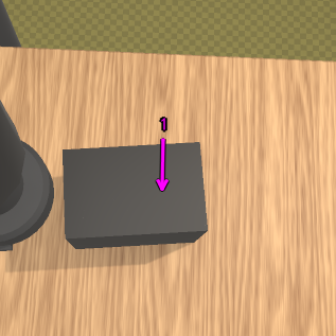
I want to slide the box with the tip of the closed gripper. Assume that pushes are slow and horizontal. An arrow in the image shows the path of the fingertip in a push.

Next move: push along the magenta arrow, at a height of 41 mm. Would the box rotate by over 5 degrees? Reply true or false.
true

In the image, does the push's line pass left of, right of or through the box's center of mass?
Right of it

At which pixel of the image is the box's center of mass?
[133, 199]

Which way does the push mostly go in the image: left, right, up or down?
down

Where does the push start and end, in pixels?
From [163, 139] to [162, 189]
